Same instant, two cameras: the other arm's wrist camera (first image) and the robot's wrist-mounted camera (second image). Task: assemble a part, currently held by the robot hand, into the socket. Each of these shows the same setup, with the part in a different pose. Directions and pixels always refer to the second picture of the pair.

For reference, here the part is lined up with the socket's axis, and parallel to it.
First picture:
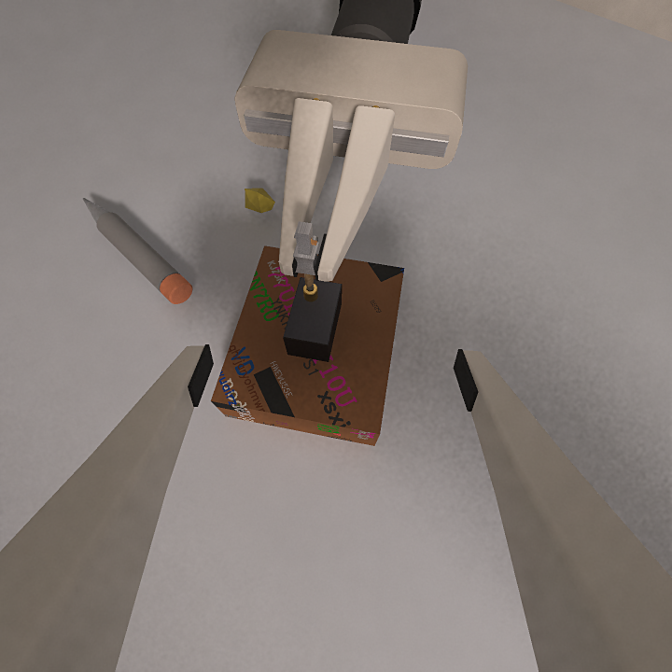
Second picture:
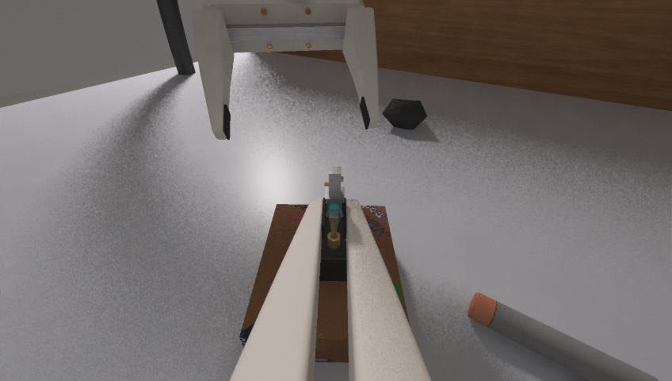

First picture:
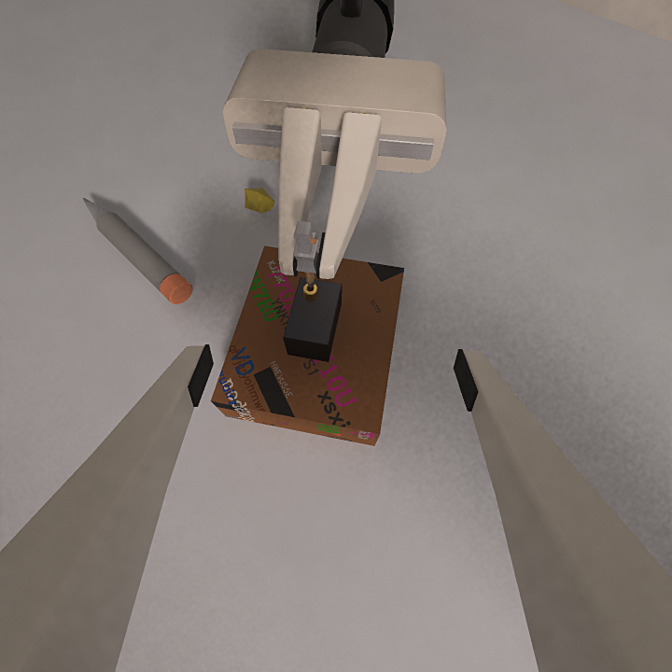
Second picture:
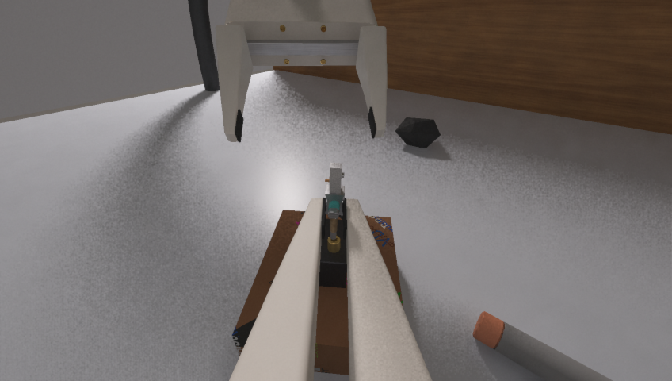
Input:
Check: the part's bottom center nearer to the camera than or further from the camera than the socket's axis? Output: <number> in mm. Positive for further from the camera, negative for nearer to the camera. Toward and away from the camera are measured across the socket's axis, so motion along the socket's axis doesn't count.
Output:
-1
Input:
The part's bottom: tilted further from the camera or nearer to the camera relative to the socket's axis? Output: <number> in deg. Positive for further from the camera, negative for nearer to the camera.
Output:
-3
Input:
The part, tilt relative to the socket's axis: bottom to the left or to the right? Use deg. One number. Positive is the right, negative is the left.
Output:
-1
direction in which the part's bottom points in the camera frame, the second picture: [-0.04, 0.86, 0.51]
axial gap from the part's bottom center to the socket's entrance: 2 mm

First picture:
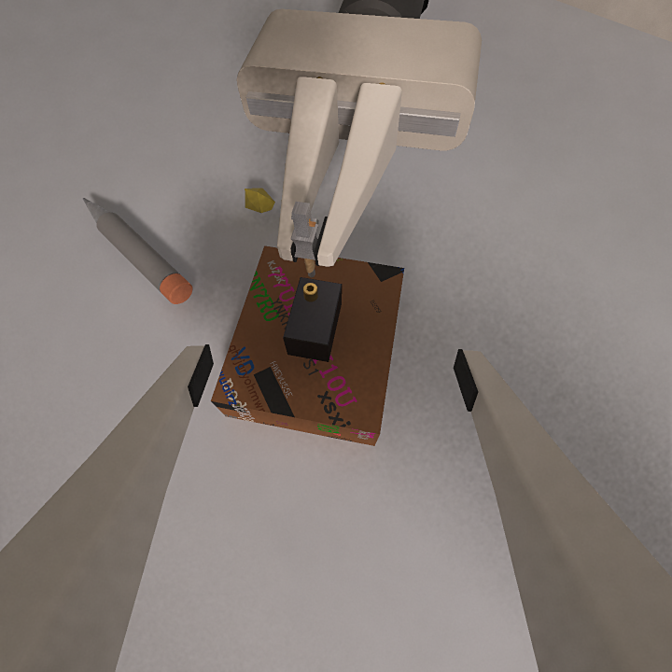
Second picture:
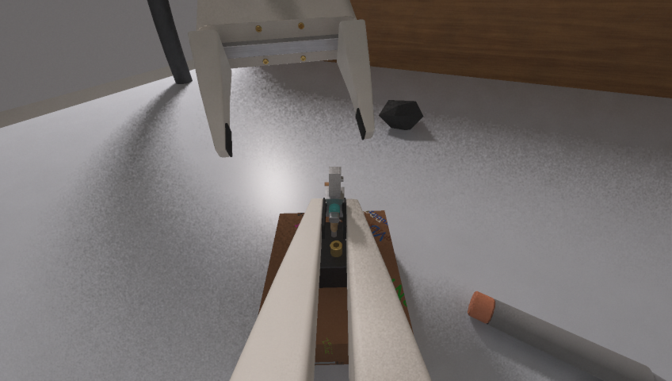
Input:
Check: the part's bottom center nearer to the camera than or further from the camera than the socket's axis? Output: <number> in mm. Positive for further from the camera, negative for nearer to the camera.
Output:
-2
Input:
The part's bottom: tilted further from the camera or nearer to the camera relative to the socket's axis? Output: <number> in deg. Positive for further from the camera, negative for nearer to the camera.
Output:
-1
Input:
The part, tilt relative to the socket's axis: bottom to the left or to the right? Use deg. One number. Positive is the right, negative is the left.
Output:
-2
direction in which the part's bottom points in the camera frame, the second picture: [-0.02, 0.78, 0.62]
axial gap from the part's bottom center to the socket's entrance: 11 mm

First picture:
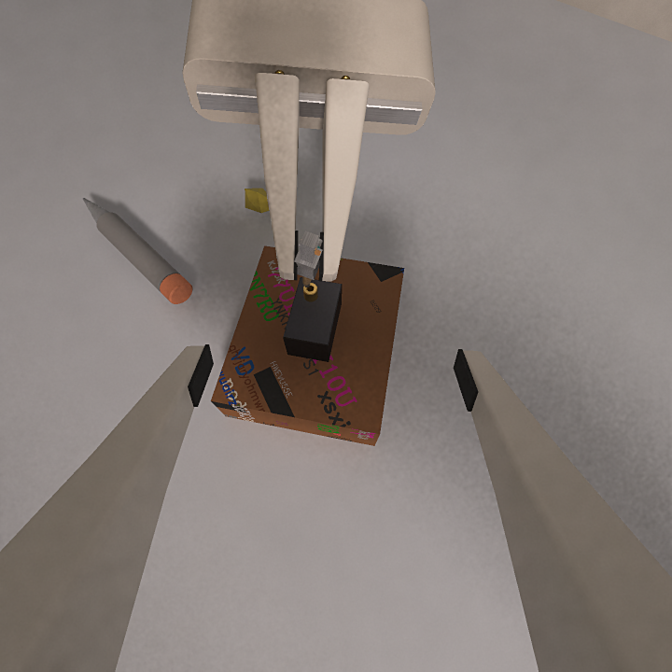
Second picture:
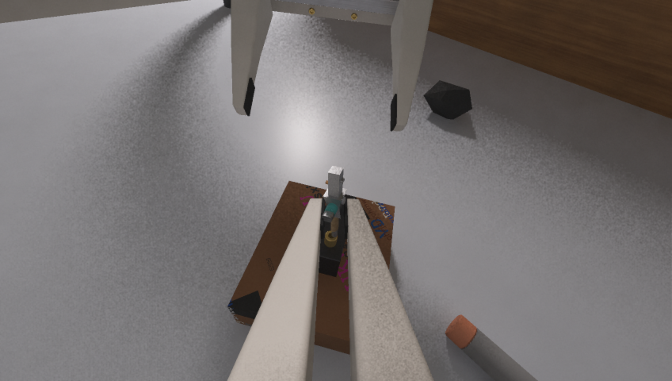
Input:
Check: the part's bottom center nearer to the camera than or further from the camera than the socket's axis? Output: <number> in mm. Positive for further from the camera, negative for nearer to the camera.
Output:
-1
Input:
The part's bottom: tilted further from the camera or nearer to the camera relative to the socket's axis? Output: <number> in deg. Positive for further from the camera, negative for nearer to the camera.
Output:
-9
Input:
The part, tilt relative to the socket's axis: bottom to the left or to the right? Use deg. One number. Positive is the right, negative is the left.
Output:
7
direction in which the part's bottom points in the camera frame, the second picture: [-0.02, 0.78, 0.62]
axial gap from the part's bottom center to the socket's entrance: 2 mm

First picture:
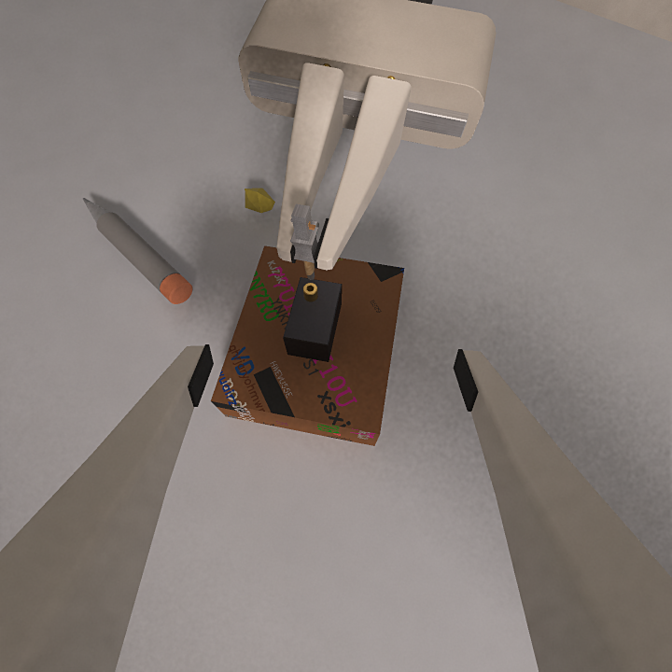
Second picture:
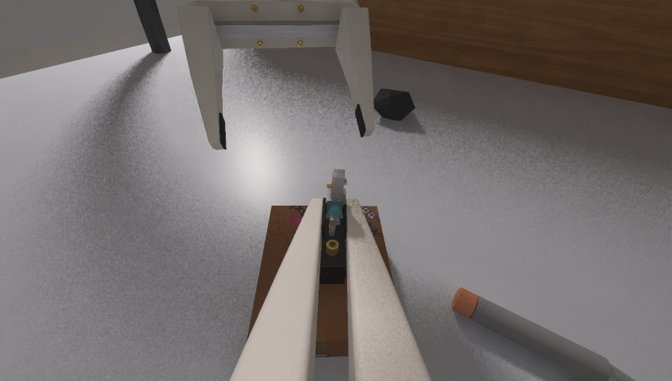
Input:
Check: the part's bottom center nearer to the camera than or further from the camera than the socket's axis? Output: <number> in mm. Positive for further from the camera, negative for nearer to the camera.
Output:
0
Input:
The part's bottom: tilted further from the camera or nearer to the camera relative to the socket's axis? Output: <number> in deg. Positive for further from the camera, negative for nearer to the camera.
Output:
-1
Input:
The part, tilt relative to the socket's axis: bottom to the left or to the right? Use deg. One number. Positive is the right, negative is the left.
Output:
-2
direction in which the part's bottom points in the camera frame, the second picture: [-0.09, 0.73, 0.67]
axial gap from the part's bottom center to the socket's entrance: 11 mm
